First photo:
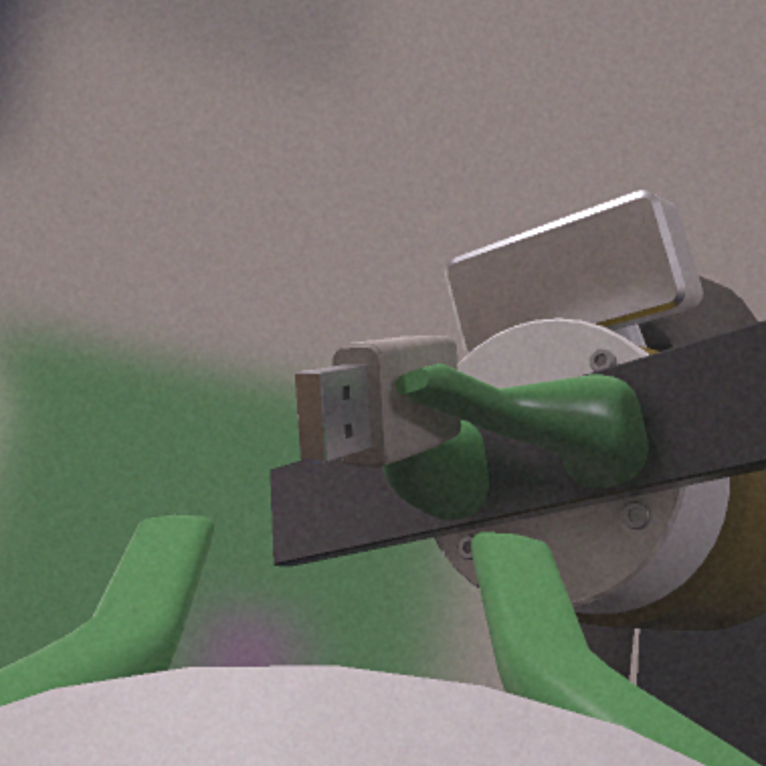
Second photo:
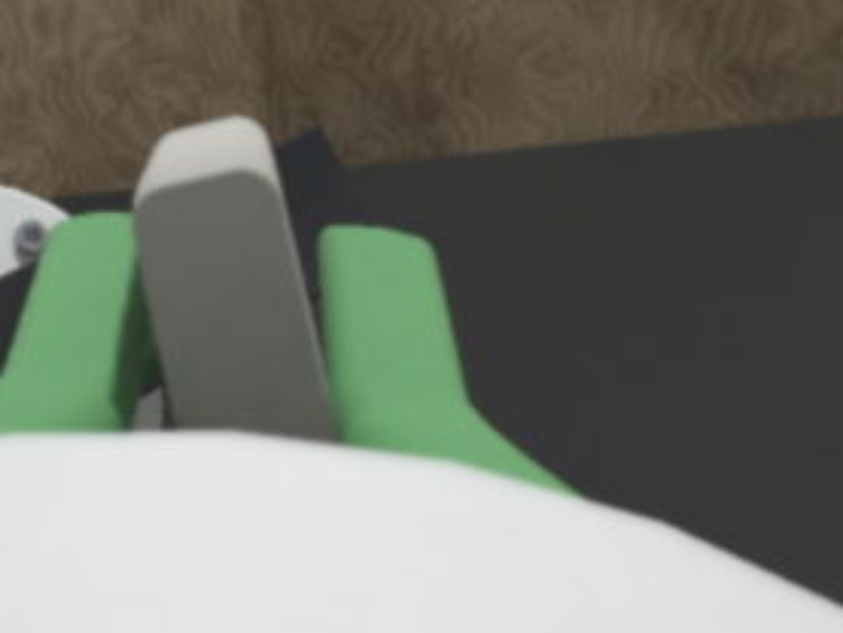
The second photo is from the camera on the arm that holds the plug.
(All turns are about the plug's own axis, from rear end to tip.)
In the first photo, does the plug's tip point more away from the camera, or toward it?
Toward
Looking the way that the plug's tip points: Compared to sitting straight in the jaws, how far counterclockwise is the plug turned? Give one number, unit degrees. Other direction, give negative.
16
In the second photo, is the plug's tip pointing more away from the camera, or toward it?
Away
